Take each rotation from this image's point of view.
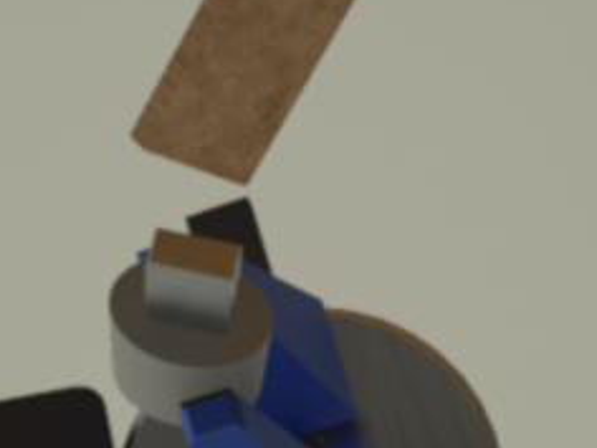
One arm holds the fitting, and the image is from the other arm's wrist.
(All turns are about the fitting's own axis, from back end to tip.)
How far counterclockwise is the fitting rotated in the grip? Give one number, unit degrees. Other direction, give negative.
-28

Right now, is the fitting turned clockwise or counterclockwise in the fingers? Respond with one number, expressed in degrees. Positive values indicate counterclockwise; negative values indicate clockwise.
-28
